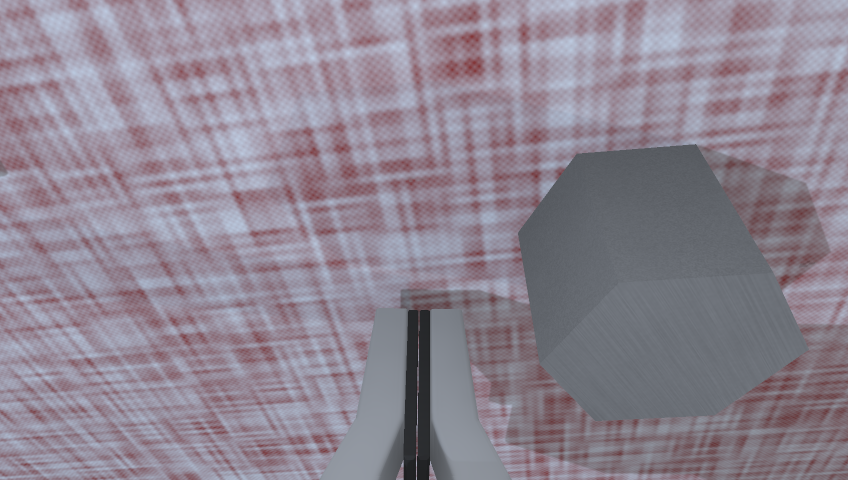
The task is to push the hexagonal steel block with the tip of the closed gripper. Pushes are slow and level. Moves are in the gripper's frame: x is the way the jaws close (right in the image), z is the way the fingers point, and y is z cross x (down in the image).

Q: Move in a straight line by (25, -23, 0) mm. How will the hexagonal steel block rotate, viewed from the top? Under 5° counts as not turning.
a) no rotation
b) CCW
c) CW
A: c
